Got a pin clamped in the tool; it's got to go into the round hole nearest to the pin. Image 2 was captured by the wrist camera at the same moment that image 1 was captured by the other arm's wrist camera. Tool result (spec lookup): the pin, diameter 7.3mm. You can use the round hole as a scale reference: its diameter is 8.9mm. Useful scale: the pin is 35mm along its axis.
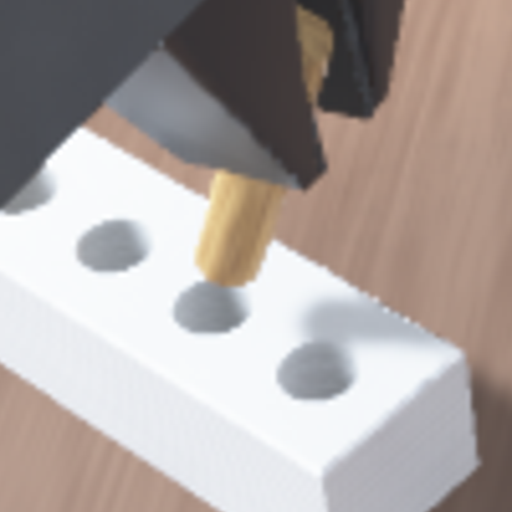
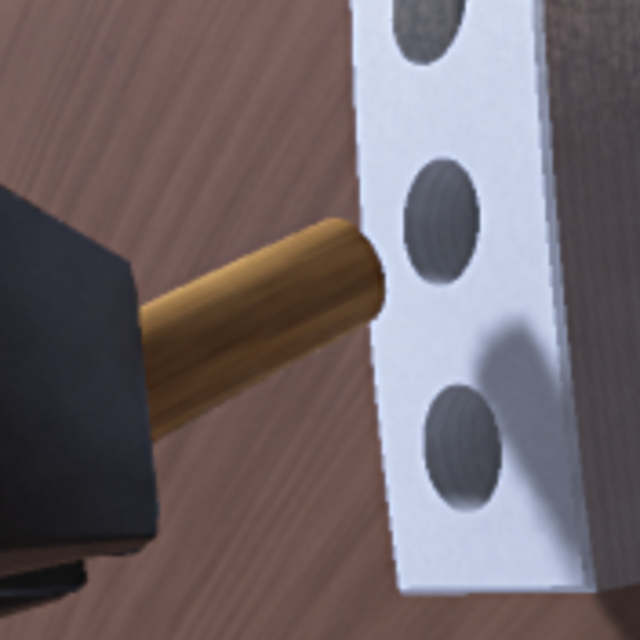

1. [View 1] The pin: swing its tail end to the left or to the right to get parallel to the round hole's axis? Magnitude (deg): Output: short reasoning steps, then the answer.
Tip at (228, 258)
10 mm back along its center line: (246, 200)
If it were straight, that would be at (215, 187)
The difference has a component of 27.7 px to the right
At about 9.92 px/mm, that's 27.7 / 9.92 = 2.8 mm
Its tail end leans asin(2.8 / 10) = 16° that way, so its tip points to the left
Answer: left, 16°
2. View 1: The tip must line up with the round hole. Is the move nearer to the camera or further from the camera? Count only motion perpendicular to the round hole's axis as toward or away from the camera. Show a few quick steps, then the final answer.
View 1: tip at (228, 258), round hole at (213, 306)
View 2: tip at (345, 272), round hole at (440, 222)
Let g be the gap along the axis, d the offset away from view 1's camera, and s the offset to the right in view 1
s ≈ 2.5 mm
In view 1 it looks 4.5 mm out along the axis: 0.73 g + 0.69 d = 4.5
In view 2 it looks 6.2 mm out along the axis: 0.79 g - 0.27 d - 0.55 s = 6.2
Solving: g = 8.7 mm, d = -2.7 mm
Answer: further
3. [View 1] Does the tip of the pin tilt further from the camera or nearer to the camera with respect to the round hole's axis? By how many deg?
further, 13°
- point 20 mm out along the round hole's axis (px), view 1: (186, 166)
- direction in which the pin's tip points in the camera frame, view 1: [-0.25, 0.66, 0.71]
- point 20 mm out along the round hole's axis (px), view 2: (189, 219)
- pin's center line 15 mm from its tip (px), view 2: (175, 359)
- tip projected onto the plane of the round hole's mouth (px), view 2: (448, 271)
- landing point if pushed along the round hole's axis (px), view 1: (239, 318)
